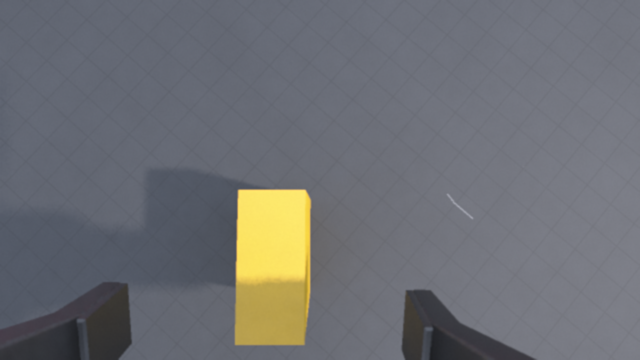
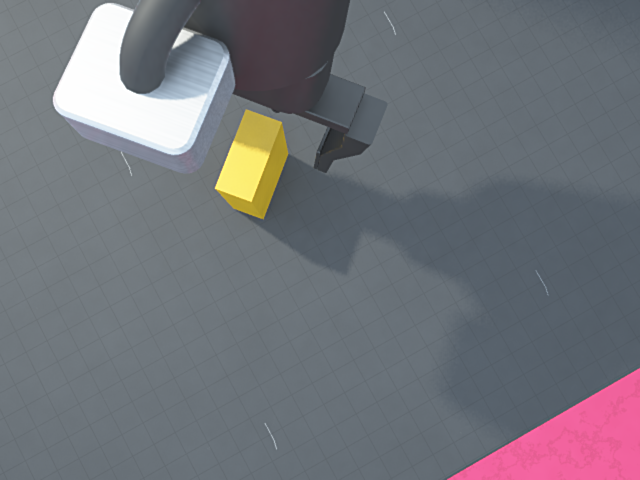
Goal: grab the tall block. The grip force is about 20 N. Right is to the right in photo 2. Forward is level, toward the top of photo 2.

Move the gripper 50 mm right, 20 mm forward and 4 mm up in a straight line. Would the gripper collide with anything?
No
